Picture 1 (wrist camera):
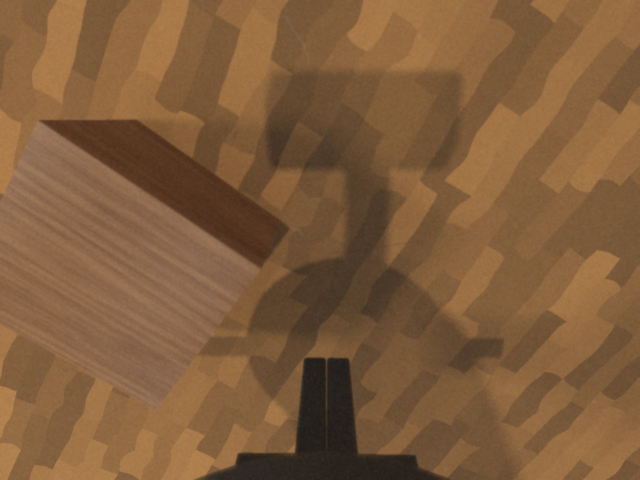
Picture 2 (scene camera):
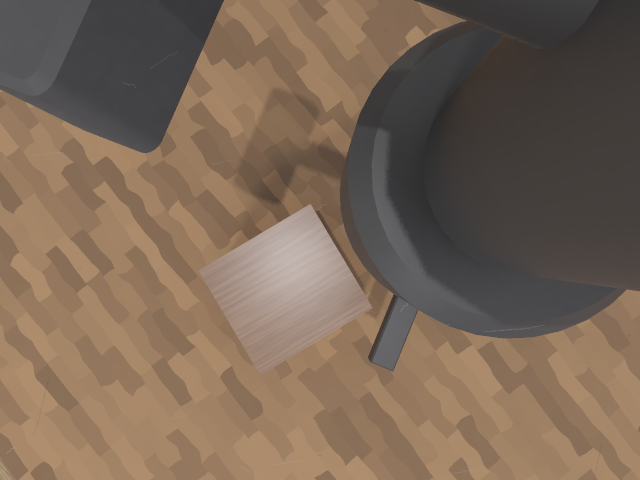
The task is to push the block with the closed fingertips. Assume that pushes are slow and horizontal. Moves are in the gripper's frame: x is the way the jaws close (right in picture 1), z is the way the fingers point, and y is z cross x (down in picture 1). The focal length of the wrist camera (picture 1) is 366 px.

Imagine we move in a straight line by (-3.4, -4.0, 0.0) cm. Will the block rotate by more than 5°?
Yes
